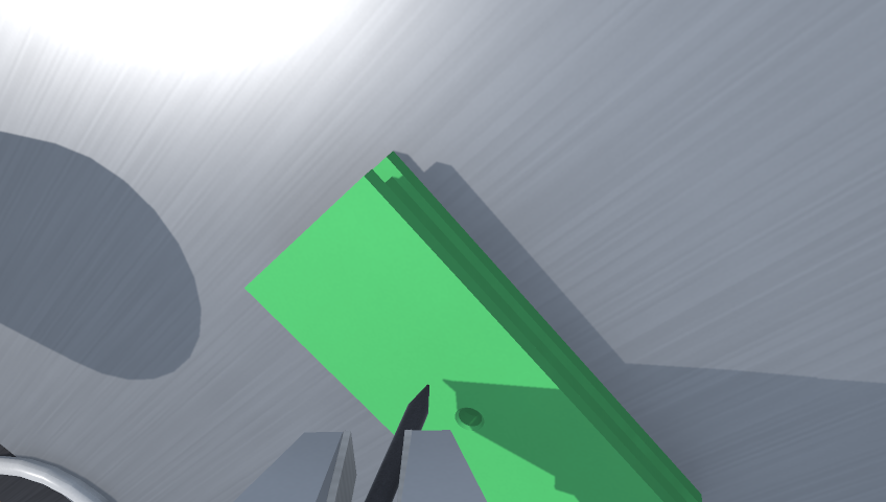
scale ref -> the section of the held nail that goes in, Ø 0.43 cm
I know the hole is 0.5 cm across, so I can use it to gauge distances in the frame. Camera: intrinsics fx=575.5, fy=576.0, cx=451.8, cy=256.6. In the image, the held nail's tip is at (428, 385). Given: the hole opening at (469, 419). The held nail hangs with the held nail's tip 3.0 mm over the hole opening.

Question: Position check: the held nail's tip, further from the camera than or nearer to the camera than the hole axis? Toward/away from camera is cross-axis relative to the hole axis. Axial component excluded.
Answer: nearer
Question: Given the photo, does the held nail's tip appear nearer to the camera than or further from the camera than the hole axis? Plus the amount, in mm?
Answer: nearer, 7.2 mm
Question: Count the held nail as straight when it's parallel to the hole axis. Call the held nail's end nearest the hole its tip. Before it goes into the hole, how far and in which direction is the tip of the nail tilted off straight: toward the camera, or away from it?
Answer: 7° toward the camera
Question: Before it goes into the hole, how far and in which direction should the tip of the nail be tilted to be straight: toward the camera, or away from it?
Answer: 7° away from the camera
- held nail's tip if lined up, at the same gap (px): (466, 429)
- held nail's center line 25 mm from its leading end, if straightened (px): (383, 483)
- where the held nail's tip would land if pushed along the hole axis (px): (432, 376)
